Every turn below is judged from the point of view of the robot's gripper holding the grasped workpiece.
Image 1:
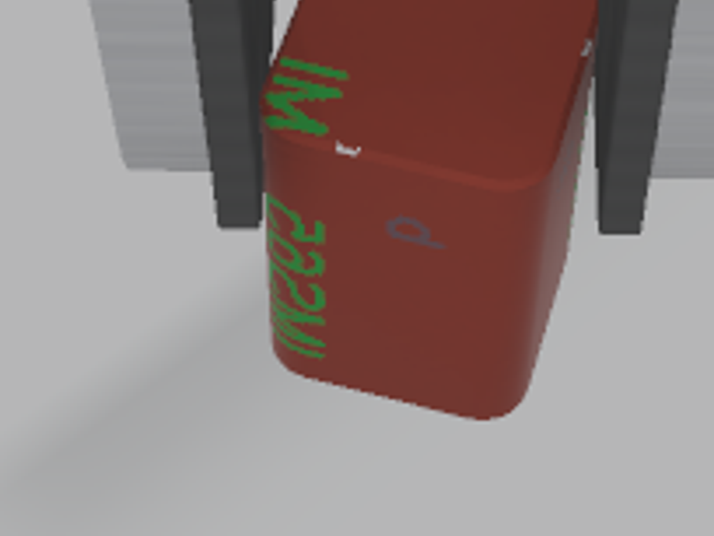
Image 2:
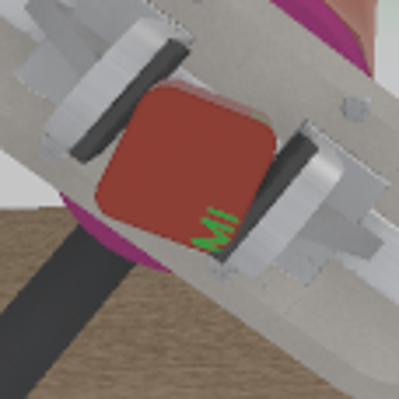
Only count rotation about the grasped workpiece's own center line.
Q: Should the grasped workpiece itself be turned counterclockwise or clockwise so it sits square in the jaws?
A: counterclockwise
